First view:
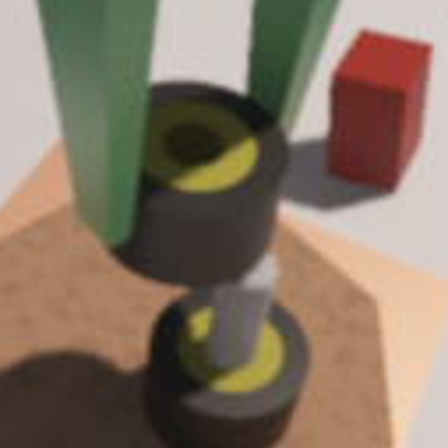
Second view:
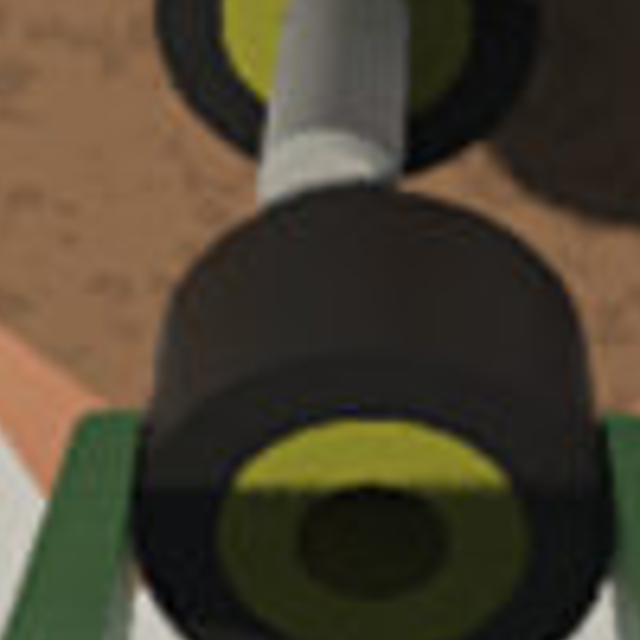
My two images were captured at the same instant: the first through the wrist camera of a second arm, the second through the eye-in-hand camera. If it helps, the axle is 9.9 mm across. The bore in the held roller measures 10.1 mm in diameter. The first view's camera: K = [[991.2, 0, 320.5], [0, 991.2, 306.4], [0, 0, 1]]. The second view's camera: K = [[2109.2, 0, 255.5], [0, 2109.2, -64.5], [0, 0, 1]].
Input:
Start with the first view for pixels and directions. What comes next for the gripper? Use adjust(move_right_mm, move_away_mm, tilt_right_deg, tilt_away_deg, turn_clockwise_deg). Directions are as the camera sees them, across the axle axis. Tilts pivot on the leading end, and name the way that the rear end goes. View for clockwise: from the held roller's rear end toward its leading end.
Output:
adjust(12.2, -6.1, 2, 2, 0)
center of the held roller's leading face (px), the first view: [185, 220]
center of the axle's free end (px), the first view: [250, 263]
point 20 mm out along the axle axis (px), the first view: [270, 179]
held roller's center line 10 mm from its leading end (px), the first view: [190, 180]
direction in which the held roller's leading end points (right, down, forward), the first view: [-0.18, 0.60, 0.78]
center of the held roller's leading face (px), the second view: [371, 360]
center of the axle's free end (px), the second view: [327, 198]
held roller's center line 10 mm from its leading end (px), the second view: [371, 455]
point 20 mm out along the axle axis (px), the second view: [308, 386]
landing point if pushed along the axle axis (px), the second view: [372, 353]
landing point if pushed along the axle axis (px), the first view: [185, 224]
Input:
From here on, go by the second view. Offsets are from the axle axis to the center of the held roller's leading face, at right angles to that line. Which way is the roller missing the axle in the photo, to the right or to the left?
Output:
It's missing it to the right.
